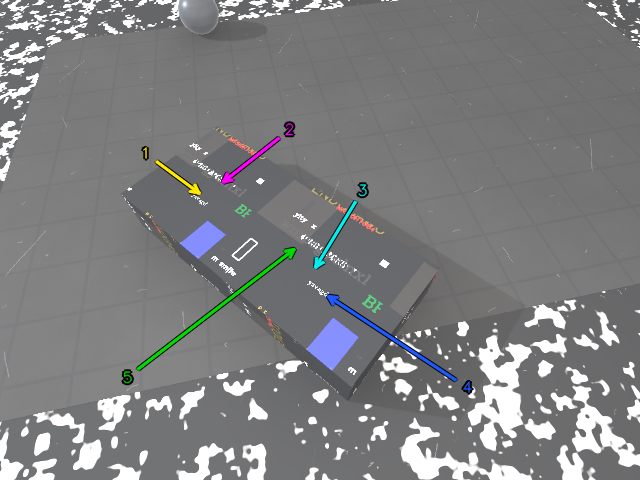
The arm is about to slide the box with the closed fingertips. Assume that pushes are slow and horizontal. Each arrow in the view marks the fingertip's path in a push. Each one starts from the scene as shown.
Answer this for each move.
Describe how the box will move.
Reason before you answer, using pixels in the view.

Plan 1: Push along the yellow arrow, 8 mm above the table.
Center of mass: (272, 243)
Path: (157, 161) to (198, 192)
Looking along the push, its line passes 1 mm left of the center of mass.
That leaves almost no lever to turn it.
Answer: It slides along with almost no turn.

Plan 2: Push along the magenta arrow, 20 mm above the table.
Center of mass: (272, 243)
Path: (278, 138) to (223, 181)
Looking along the push, its line passes 45 mm right of the center of mass.
Pushing on the right turns it counterclockwise.
Answer: It slides, and turns counterclockwise by about 15° (seen from above).

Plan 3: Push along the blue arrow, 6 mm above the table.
Center of mass: (272, 243)
Path: (455, 379) to (328, 296)
Looking along the push, its line passes 4 mm left of the center of mass.
That leaves almost no lever to turn it.
Answer: It slides along with almost no turn.
